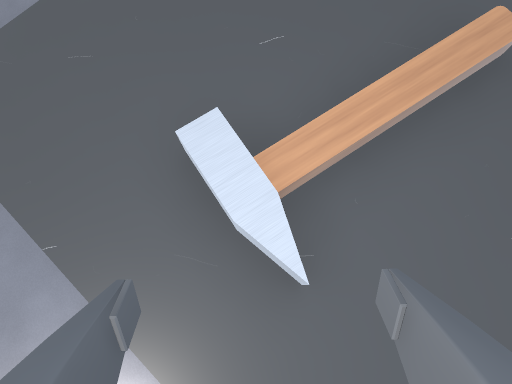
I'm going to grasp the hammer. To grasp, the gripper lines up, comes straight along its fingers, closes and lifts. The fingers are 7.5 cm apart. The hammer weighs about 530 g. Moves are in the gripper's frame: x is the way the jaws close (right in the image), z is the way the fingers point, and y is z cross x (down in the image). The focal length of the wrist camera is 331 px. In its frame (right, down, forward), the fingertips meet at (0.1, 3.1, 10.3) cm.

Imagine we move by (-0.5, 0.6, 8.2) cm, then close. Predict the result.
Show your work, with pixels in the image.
Open fingertips: (174, 188) and (314, 183)
Their height above the table: 2.2 cm
Way in: clear.
The fingers overlap it by 1.5 cm from their tips.
Width at the pads: 4.1 cm
Once gripped, the pads press on it about 20° from head-on.
Weight: about 530 g
Center of mass: (257, 177)
That's more twist than the pads can resist.
Answer: It swings in the fingers, since they grip too far from its center of mass.
